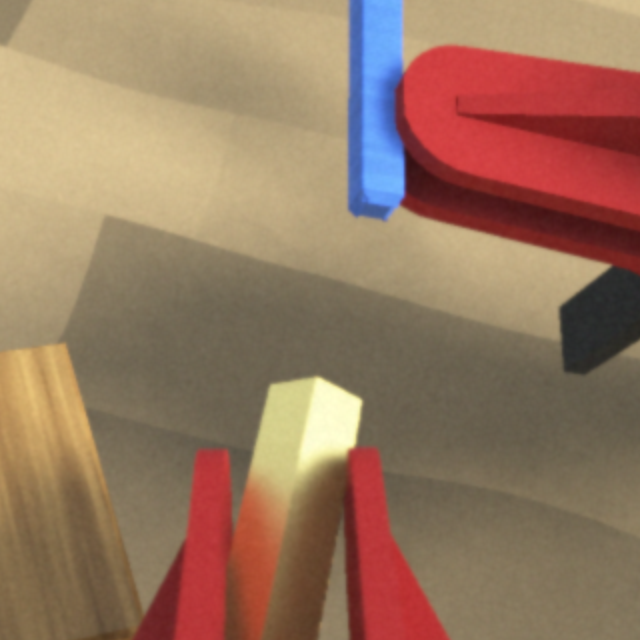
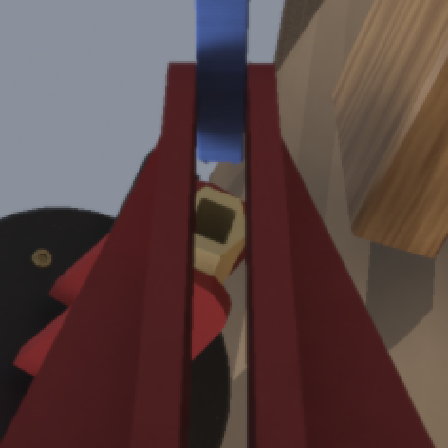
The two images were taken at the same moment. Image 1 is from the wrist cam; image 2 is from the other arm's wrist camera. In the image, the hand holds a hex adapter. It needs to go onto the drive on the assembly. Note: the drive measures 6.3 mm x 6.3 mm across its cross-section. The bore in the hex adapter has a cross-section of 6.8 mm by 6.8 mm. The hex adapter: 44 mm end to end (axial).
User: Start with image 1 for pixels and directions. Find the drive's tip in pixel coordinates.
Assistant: (375, 211)

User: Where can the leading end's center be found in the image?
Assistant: (315, 405)

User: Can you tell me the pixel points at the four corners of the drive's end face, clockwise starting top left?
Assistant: (364, 198), (399, 204), (386, 223), (351, 217)

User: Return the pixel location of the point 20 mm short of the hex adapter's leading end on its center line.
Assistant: (285, 544)

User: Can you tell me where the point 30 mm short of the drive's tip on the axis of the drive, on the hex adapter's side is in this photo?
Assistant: (375, 412)

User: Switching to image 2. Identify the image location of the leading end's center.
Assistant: (213, 220)

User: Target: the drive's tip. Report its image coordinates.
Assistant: (221, 150)

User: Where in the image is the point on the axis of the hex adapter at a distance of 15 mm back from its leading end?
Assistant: (200, 250)

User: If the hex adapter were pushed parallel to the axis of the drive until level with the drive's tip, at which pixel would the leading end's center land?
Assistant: (213, 103)

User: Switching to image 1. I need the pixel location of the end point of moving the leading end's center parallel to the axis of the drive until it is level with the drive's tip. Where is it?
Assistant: (318, 195)

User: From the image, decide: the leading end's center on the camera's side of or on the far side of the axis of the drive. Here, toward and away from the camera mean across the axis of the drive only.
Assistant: camera's side

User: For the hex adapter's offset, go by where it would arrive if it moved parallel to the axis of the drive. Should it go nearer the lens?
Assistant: No

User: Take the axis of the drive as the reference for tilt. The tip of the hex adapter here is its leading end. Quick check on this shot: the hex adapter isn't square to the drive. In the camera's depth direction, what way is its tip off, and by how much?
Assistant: Away from the camera, 13°

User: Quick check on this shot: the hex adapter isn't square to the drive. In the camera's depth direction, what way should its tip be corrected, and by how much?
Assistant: Toward the camera, 13°

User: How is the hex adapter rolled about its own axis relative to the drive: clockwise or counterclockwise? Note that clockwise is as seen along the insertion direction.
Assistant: counterclockwise

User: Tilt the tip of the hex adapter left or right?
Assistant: Left

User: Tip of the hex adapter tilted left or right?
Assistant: Right
